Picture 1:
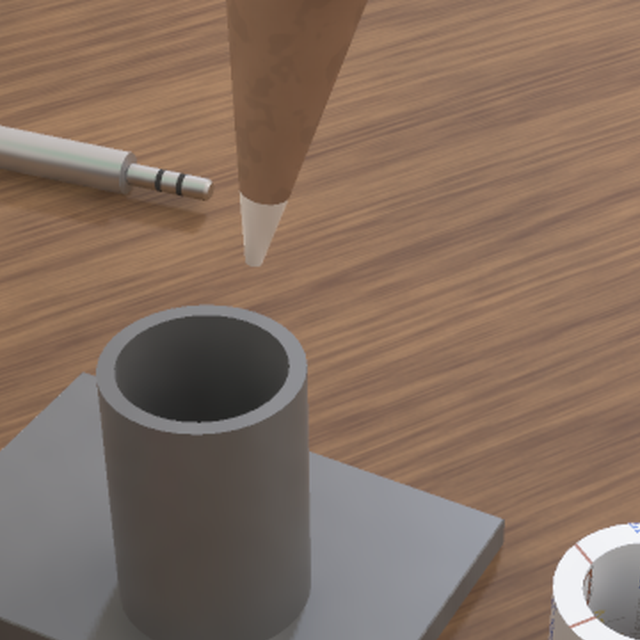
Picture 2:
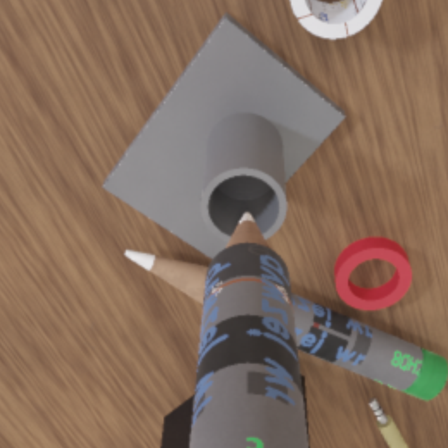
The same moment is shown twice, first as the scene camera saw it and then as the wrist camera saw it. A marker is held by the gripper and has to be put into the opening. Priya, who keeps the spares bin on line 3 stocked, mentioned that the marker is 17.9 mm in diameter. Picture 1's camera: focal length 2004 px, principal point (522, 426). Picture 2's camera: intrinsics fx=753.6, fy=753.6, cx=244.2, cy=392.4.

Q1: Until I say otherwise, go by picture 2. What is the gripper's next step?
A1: Tilt the marker's rear end 9° away from the viewer, pivoting on its leading end. Shift the marker 1.0 mm to the left and 6.1 mm away from the viewer. Then slide it straight in.
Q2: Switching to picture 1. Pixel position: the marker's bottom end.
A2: (253, 262)
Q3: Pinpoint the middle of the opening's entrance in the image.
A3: (202, 367)
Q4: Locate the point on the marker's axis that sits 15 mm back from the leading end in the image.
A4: (272, 142)
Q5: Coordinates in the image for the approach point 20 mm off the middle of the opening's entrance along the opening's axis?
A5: (192, 218)
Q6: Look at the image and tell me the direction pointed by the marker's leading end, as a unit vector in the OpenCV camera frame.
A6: [-0.21, 0.77, 0.60]
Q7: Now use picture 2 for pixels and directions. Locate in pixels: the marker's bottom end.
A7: (247, 216)
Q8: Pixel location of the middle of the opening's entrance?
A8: (243, 208)
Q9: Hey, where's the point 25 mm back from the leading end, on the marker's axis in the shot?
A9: (247, 258)
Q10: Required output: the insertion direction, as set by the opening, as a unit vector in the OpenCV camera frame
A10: [0.01, -0.69, 0.72]
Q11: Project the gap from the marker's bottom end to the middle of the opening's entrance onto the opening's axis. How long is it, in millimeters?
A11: 14.4 mm
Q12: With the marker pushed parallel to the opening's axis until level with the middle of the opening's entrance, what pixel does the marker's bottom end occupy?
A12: (247, 187)
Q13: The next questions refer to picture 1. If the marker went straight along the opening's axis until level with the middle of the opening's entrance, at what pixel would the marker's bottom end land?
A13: (257, 367)
